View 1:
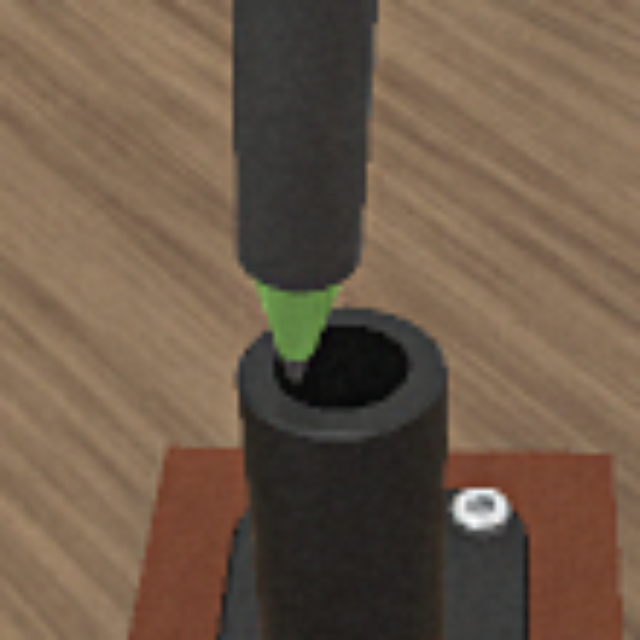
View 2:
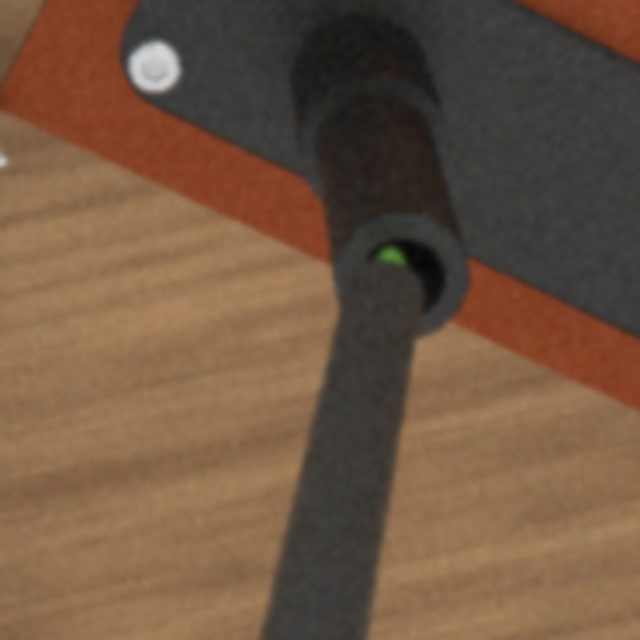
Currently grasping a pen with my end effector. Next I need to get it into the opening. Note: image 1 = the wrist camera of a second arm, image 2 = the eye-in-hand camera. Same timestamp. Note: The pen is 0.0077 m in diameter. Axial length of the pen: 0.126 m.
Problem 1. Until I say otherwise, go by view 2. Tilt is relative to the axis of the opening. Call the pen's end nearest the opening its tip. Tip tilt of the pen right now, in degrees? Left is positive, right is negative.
-9°
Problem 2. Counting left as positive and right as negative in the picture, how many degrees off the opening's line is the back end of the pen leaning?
9°
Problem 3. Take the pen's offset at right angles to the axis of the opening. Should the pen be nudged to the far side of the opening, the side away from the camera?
Yes
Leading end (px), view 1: x=295, y=378
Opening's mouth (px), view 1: x=341, y=366
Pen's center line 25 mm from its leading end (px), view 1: x=303, y=59
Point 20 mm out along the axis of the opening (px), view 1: x=329, y=97
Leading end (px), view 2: x=392, y=250
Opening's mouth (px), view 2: x=402, y=279
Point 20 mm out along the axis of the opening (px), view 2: x=419, y=362
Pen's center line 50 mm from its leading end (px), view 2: x=344, y=487
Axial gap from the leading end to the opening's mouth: 1.2 mm
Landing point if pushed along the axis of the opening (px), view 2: x=391, y=245
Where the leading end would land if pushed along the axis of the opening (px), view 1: x=296, y=392
